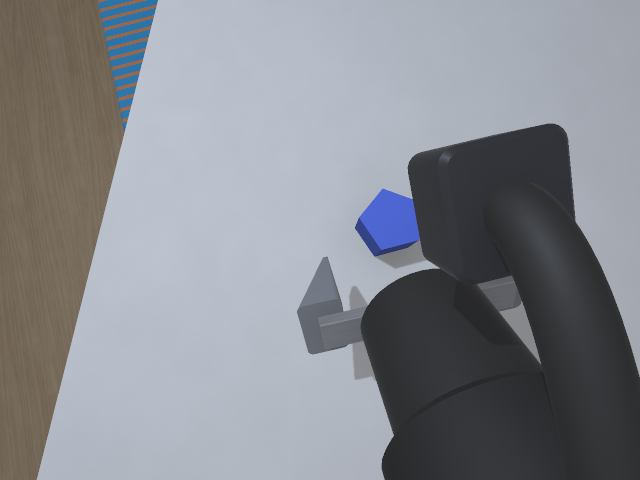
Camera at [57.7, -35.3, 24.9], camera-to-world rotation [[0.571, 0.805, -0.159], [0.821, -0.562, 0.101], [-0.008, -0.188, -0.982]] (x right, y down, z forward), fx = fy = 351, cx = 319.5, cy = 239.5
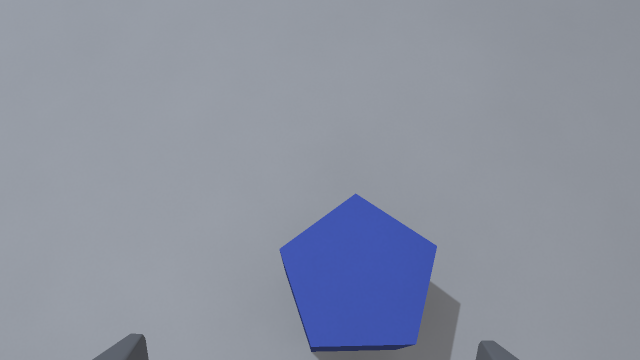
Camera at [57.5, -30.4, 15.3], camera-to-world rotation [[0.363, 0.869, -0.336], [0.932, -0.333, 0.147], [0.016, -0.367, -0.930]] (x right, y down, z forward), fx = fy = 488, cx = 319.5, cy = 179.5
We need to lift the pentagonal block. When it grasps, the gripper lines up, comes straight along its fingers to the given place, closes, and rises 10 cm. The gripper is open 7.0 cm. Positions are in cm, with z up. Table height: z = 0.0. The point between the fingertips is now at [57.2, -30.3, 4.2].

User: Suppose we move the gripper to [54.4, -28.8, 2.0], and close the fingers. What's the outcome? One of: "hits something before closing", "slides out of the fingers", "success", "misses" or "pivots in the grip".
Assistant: success

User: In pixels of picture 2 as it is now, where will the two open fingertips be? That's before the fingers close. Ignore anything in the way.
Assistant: [200, 238] and [449, 243]

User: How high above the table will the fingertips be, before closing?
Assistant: 2.0 cm

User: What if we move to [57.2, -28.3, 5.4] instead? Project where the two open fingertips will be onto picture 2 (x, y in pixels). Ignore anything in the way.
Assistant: [228, 315] and [584, 322]

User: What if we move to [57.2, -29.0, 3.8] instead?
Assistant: [212, 333] and [522, 339]
